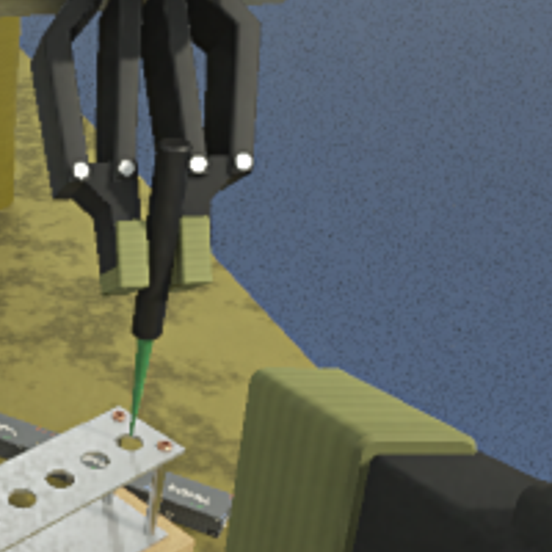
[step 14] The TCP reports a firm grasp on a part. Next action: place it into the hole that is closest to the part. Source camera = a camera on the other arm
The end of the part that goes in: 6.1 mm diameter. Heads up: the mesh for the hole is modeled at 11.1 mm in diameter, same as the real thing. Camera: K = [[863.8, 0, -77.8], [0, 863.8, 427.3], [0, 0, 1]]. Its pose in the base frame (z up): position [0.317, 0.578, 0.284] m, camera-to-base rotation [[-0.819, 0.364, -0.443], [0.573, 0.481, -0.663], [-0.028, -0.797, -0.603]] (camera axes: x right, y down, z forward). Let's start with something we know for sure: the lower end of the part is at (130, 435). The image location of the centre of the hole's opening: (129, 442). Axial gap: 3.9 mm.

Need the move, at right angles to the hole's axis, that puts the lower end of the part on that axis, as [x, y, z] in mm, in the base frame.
[-0.4, -0.6, 0.0]
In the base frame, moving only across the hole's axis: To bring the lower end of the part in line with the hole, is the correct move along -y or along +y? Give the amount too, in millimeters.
-y, 1 mm
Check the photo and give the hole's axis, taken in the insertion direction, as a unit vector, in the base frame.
[0.00, 0.00, -1.00]
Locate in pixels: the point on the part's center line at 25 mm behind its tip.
(139, 381)
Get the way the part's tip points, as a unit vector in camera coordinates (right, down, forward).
[0.03, 0.80, 0.60]
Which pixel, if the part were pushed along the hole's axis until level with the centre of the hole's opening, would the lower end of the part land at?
(129, 443)
